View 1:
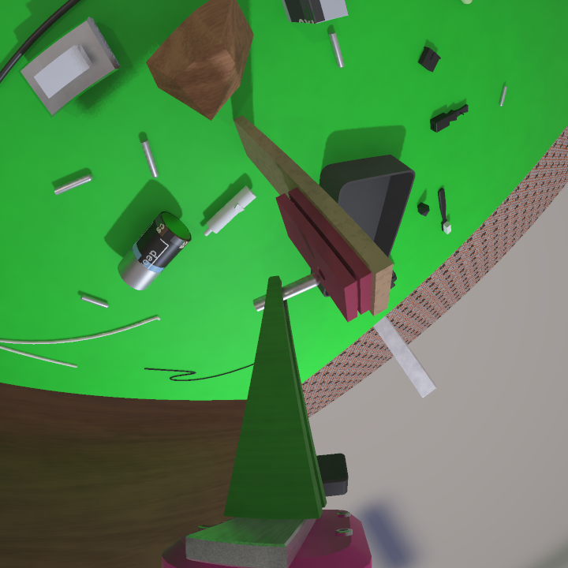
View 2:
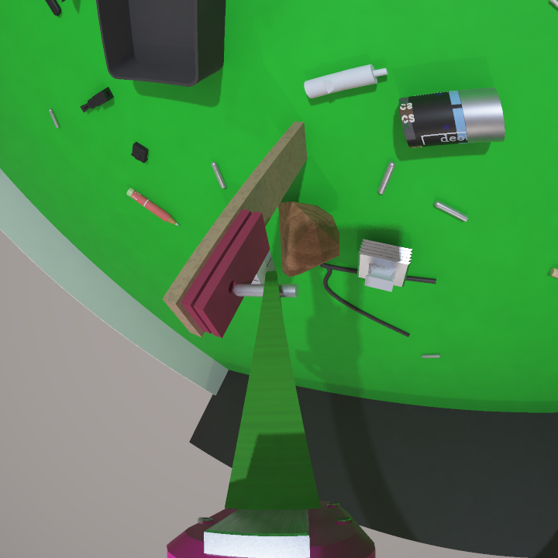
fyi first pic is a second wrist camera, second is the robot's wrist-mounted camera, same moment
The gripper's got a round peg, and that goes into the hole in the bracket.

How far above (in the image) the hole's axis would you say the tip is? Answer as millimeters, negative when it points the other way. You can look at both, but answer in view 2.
-1

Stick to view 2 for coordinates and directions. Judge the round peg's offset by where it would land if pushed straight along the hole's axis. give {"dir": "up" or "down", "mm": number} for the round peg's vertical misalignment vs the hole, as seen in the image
{"dir": "down", "mm": 1}

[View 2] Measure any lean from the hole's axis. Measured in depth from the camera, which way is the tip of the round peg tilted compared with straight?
Away from the camera

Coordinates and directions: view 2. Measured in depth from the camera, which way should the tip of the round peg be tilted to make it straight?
Toward the camera

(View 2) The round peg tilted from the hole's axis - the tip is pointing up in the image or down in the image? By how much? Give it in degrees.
down, 14°

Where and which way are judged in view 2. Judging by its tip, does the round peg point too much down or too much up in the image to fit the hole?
down

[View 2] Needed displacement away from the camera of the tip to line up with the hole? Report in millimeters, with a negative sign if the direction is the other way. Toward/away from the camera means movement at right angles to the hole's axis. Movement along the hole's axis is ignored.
1
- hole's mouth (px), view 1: [321, 273]
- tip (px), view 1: [319, 277]
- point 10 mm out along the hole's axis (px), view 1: [301, 284]
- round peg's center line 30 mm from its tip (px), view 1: [257, 304]
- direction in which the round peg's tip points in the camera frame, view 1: [0.90, -0.40, -0.17]
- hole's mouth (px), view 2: [232, 286]
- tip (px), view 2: [233, 290]
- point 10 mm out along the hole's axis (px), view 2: [250, 292]
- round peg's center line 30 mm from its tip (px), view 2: [294, 290]
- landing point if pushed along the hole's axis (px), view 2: [231, 289]
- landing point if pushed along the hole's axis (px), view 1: [322, 275]

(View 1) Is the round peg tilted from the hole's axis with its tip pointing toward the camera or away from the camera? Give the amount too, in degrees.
toward, 14°
